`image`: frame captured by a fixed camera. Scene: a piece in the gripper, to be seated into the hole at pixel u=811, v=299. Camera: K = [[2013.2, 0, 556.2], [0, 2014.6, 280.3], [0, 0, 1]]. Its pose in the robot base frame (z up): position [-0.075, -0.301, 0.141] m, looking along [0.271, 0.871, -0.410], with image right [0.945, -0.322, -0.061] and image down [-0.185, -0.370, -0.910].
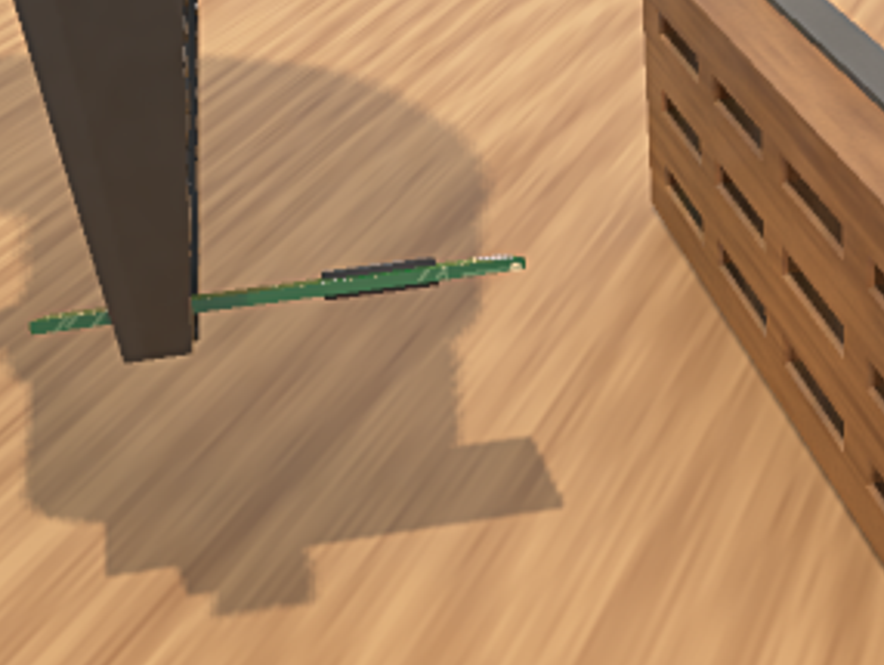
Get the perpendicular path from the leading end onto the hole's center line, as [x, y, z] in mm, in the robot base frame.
[-0.1, -0.7, -11.1]

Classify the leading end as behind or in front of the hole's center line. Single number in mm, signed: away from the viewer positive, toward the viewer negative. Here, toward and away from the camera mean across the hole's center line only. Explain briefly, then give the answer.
Leading end at x=513, y=261, hole at x=811, y=299
Gap along the axis ≈ 40.0 mm
Pushed straight in, it lands at x=809, y=222
Its miss has a component of 8.2 px toward the viewer
Scale that way ≈ 2.03 px/mm
Offset = 8.2 / 2.03 = 4.0 mm
So: -4.0

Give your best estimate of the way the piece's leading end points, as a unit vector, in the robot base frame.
[0.99, -0.14, 0.00]

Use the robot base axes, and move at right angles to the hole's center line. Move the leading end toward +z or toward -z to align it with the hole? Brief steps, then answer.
Move toward the bottom of the picture ≈ 10.3 mm, along [-0.06, -0.42, -0.91]
Move away from the viewer ≈ 4.0 mm, along [0.13, 0.90, -0.42]
z: 10.3 × -0.91 + 4.0 × -0.42 = -11.1 mm
So: -z

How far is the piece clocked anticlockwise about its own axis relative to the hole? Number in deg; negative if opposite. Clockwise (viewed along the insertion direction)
22

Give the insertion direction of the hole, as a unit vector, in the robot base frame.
[0.99, -0.14, 0.00]

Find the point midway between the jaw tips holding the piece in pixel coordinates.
x=164, y=350

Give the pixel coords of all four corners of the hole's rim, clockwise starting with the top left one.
x=783, y=252, x=841, y=328, x=841, y=351, x=784, y=273

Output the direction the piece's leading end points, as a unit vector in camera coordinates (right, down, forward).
[0.98, -0.13, 0.15]

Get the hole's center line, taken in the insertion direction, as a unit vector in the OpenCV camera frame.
[0.98, -0.13, 0.15]

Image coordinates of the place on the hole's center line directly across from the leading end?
x=519, y=340
